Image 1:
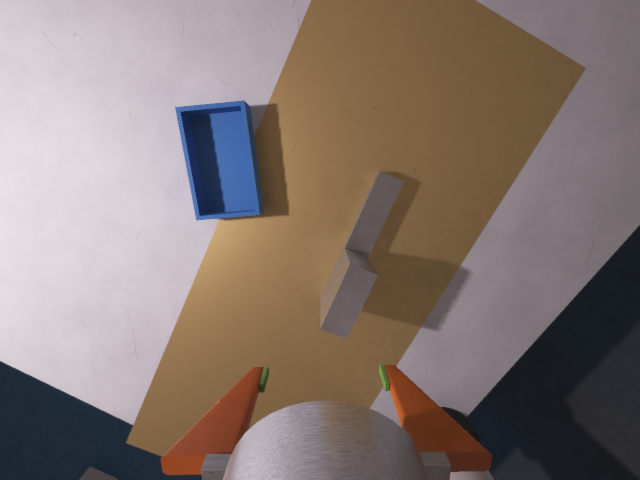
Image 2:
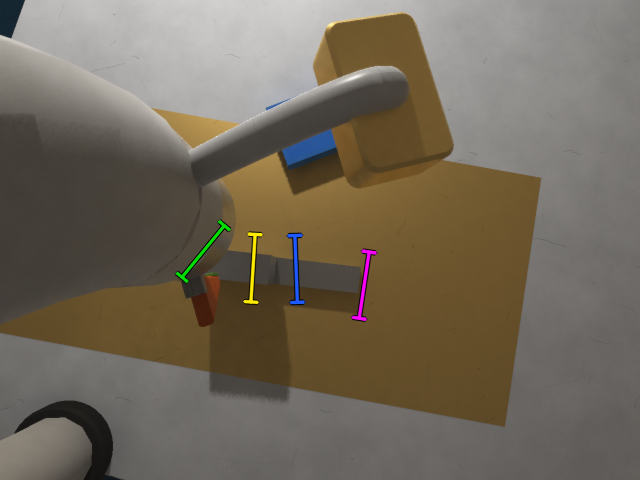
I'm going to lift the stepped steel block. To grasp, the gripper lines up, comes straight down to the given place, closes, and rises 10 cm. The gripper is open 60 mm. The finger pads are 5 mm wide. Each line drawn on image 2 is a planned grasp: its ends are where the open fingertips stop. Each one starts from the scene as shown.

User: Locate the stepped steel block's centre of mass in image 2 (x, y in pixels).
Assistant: (255, 268)

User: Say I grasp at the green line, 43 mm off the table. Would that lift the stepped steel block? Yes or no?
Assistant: No

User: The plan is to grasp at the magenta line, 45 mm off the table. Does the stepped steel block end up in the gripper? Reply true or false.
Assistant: false
